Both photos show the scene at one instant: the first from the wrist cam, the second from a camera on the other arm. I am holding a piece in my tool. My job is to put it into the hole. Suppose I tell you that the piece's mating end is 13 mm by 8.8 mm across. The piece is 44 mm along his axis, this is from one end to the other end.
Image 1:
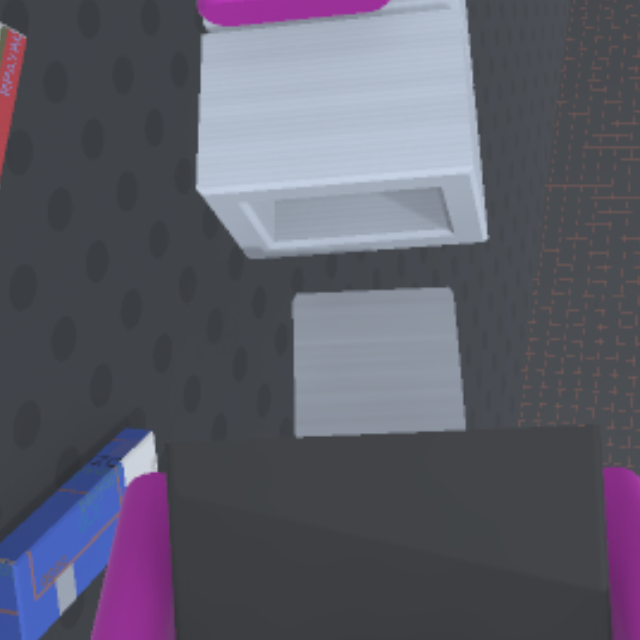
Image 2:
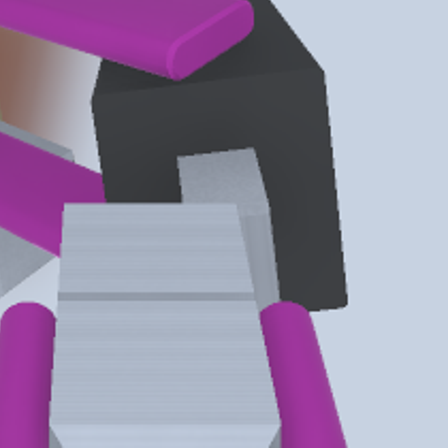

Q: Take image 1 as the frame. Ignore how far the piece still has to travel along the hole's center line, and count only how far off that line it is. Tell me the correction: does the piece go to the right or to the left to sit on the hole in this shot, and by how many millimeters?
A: To the left, 2 millimeters
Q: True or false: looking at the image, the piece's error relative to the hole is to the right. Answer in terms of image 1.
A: True
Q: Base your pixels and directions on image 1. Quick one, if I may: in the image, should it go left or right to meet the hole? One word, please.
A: left
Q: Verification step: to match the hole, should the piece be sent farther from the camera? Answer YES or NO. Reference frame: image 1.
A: NO
